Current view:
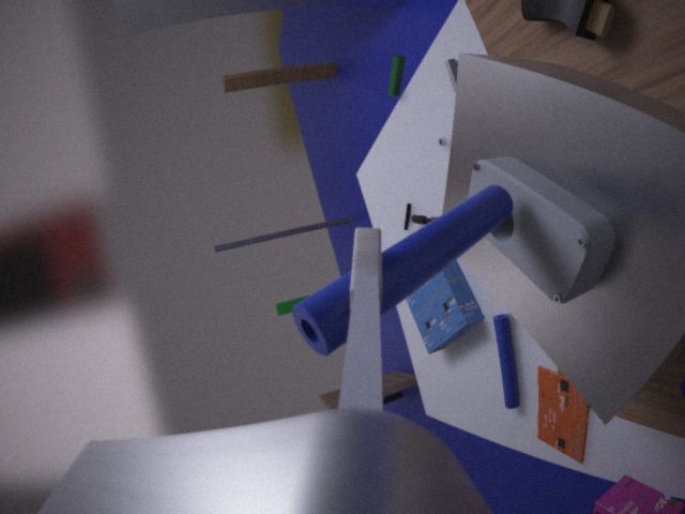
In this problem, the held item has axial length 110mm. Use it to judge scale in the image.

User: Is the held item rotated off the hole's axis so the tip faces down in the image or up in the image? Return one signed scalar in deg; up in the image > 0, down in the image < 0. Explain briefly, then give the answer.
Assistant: Tip at (496, 202)
50 mm back along its center line: (435, 246)
If it were straight, that would be at (406, 221)
The difference has a component of 30.3 px down in the image
At about 2.52 px/mm, that's 30.3 / 2.52 = 12.0 mm
Its rear end leans asin(12.0 / 50) = 14° that way, so its tip points up in the image
Answer: 14
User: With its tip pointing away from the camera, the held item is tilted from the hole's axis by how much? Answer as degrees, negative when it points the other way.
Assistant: 16
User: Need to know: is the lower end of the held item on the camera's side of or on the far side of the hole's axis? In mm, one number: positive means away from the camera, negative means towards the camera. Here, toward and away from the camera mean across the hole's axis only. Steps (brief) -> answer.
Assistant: Tip at (496, 202), hole at (499, 221)
Gap along the axis ≈ 9.8 mm
Pushed straight in, it lands at (511, 199)
Its miss has a component of 15.8 px towards the camera
Scale that way ≈ 1.27 px/mm
Offset = 15.8 / 1.27 = 12.4 mm
Answer: -12.4
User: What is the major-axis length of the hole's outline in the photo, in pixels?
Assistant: 42 px
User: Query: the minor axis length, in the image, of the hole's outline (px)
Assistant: 26 px
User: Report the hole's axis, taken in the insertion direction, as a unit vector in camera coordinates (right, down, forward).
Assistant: [0.94, -0.22, 0.25]
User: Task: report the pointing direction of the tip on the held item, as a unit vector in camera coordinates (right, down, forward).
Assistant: [0.75, -0.43, 0.50]
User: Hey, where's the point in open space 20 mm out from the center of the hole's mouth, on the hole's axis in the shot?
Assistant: (470, 228)
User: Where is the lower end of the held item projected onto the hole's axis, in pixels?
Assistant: (485, 224)
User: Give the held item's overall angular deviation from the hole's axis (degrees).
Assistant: 21°
